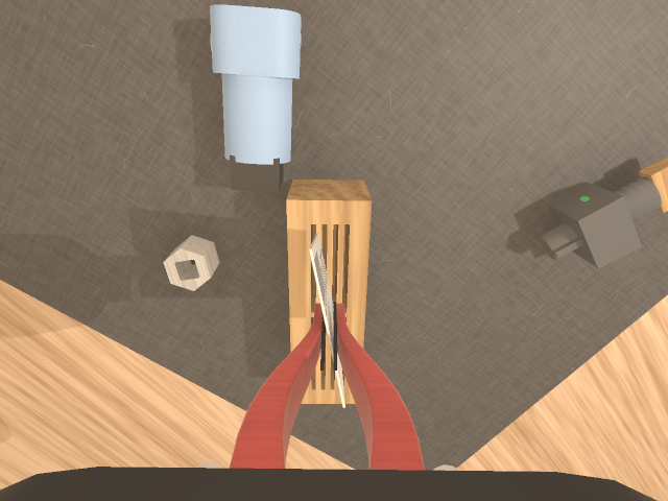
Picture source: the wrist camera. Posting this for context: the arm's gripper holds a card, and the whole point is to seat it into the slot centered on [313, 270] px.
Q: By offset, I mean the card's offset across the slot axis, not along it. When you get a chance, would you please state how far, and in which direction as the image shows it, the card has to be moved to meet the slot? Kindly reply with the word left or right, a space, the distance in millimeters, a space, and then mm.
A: left 8 mm

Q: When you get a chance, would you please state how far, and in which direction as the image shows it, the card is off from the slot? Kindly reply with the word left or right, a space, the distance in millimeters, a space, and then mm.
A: right 8 mm

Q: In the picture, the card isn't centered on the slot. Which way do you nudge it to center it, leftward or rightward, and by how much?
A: Leftward, 8 mm

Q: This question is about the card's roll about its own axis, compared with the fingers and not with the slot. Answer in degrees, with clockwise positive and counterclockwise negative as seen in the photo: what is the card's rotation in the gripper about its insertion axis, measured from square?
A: -13°

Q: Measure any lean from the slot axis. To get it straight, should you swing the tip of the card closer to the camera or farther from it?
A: closer

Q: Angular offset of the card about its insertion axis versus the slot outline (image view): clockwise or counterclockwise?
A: counterclockwise
